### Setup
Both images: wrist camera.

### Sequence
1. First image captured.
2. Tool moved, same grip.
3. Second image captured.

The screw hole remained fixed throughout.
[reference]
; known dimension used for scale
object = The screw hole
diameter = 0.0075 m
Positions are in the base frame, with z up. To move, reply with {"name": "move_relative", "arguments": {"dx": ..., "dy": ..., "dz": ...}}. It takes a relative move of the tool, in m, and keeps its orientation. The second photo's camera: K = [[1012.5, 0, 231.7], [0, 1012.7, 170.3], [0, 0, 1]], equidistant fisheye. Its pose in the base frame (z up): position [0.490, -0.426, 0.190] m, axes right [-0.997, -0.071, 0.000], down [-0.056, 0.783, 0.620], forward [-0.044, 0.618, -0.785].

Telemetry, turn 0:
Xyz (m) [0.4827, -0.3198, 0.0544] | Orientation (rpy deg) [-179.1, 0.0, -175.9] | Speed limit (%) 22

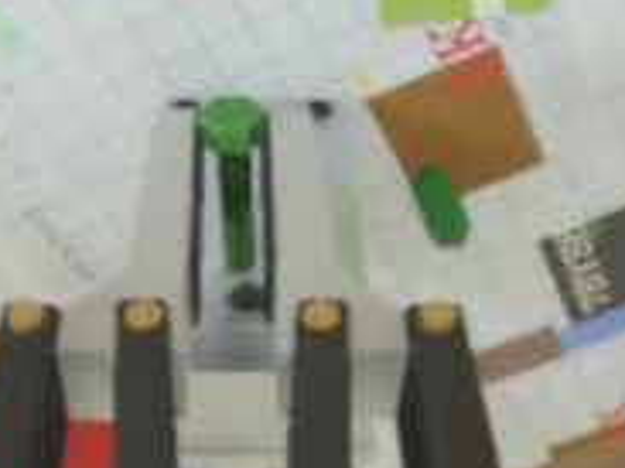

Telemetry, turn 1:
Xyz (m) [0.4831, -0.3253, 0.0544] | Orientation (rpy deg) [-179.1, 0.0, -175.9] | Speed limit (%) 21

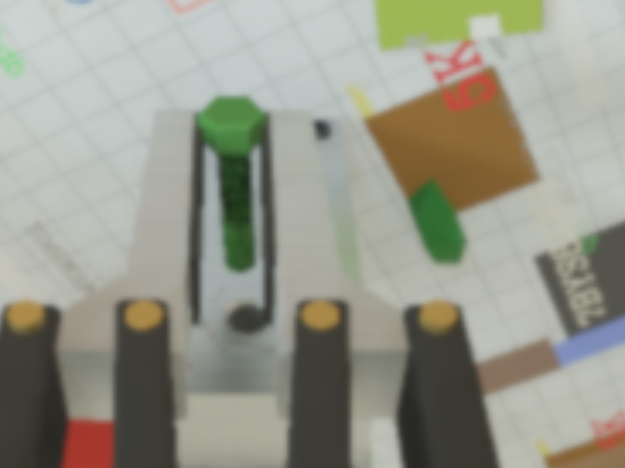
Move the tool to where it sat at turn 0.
{"name": "move_relative", "arguments": {"dx": -0.0004, "dy": 0.0055, "dz": 0.0000}}
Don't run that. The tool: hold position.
{"name": "move_relative", "arguments": {"dx": 0.0000, "dy": 0.0000, "dz": 0.0000}}
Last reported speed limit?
21%
